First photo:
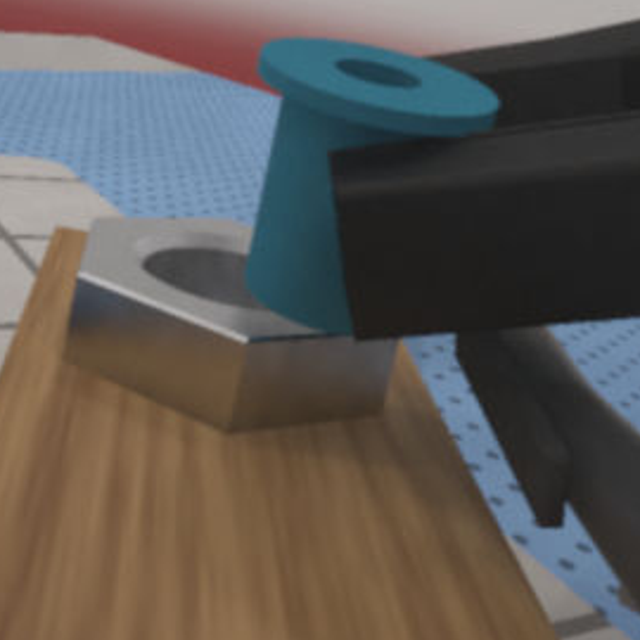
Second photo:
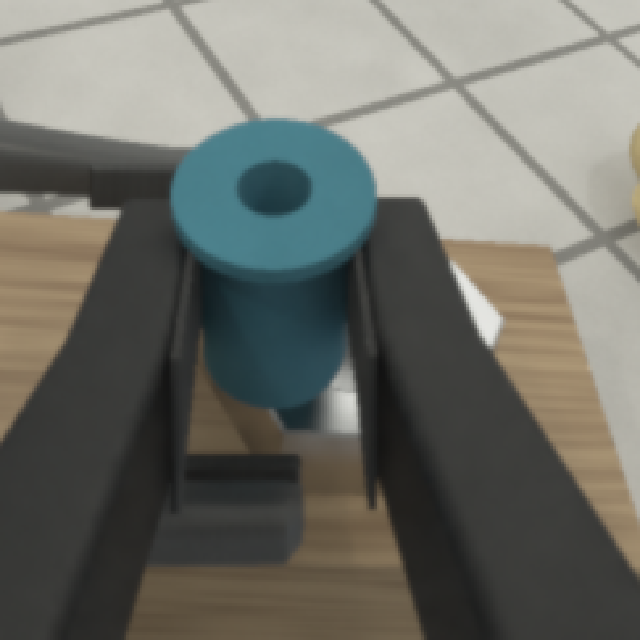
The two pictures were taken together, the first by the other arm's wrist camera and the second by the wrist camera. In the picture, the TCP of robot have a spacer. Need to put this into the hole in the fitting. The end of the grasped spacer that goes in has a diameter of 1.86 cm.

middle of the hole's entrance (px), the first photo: [236, 268]
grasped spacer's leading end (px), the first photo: [326, 291]
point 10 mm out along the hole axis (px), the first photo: [252, 190]
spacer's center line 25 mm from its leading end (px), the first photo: [376, 78]
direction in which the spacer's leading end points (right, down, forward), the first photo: [-0.18, 0.95, 0.27]
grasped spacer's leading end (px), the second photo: [274, 343]
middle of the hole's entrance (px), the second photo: [355, 310]
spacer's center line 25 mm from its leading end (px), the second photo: [274, 191]
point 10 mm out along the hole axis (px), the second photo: [366, 255]
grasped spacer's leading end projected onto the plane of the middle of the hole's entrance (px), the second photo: [271, 362]
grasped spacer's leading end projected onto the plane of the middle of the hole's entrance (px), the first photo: [319, 319]
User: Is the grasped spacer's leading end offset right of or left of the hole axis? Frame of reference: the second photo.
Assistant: left
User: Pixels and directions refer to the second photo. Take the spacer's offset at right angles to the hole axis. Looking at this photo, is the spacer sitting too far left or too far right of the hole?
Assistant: It's sitting too far left.
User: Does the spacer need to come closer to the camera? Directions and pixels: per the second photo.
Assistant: No.
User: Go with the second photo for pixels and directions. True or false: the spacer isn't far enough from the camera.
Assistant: True
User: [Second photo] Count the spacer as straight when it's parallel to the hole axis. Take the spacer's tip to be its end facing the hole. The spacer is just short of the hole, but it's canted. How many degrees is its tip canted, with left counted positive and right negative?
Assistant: -7°
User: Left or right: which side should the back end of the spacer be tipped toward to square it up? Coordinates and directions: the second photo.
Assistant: Right
